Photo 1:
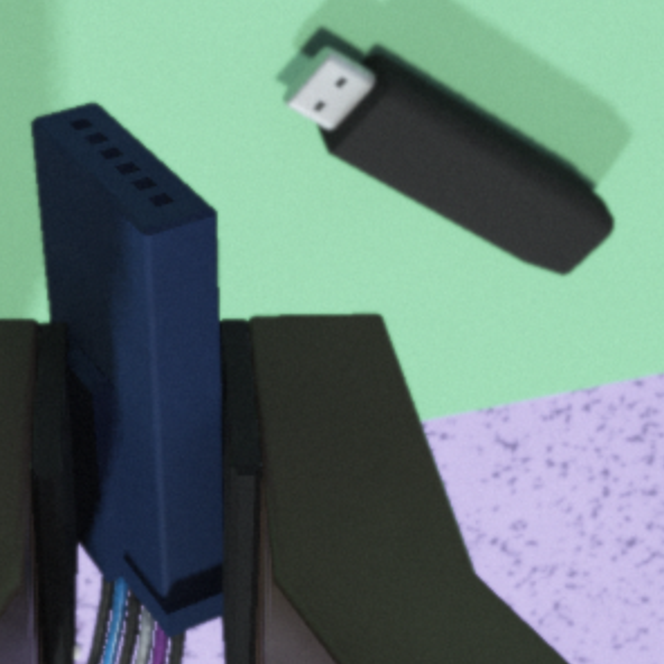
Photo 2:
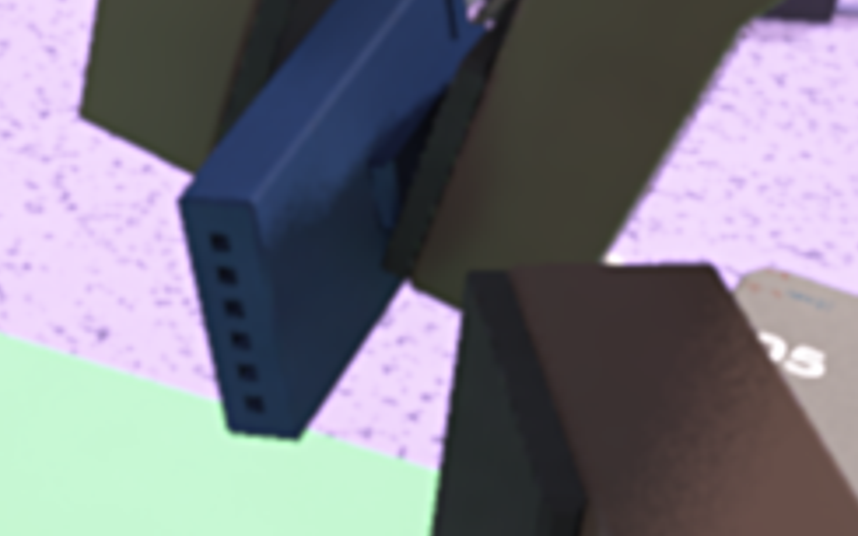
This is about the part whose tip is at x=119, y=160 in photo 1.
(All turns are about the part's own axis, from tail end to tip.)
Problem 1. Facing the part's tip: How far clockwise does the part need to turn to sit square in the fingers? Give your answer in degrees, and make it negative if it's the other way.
26
